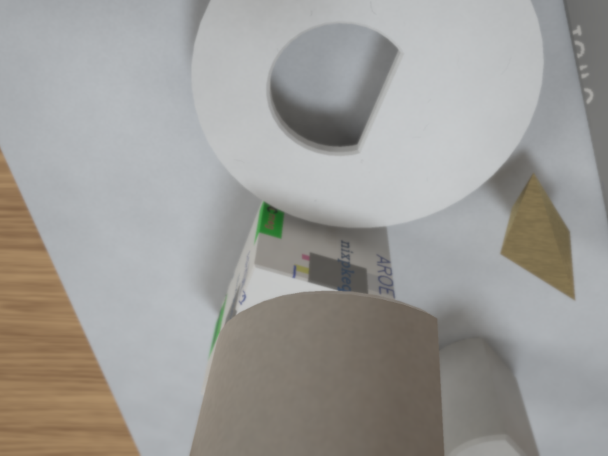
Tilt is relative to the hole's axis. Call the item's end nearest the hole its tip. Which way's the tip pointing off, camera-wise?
Toward the camera.

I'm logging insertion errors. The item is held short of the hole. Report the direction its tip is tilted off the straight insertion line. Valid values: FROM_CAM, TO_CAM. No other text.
TO_CAM

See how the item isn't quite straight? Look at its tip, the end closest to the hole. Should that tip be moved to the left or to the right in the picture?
Left

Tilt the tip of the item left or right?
Left

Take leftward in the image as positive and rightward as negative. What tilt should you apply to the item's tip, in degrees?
5°

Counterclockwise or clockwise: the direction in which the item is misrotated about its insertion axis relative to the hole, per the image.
counterclockwise

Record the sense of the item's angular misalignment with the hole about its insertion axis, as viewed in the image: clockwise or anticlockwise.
anticlockwise

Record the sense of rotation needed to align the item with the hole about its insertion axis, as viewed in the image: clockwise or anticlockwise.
clockwise
